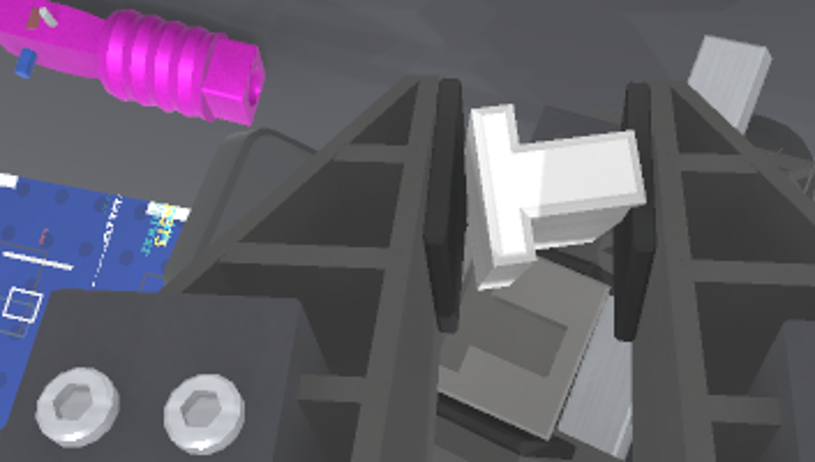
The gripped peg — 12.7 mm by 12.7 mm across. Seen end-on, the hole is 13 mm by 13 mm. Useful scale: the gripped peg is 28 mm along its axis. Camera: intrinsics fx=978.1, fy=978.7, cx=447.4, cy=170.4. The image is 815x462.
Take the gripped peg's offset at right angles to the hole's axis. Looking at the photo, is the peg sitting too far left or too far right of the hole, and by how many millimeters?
Too far right, 2.9 mm
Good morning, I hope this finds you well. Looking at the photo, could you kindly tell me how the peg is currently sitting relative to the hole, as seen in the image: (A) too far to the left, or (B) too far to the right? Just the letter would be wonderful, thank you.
B
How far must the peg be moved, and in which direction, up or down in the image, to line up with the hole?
10.7 mm down
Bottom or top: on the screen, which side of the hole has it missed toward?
top
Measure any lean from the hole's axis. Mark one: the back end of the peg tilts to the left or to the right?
right
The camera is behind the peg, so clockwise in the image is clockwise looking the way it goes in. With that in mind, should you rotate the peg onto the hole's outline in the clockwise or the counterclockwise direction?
Rotate it in the clockwise direction.
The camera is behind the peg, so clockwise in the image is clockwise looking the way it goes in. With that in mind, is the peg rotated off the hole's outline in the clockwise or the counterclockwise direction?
It's rotated off in the counterclockwise direction.
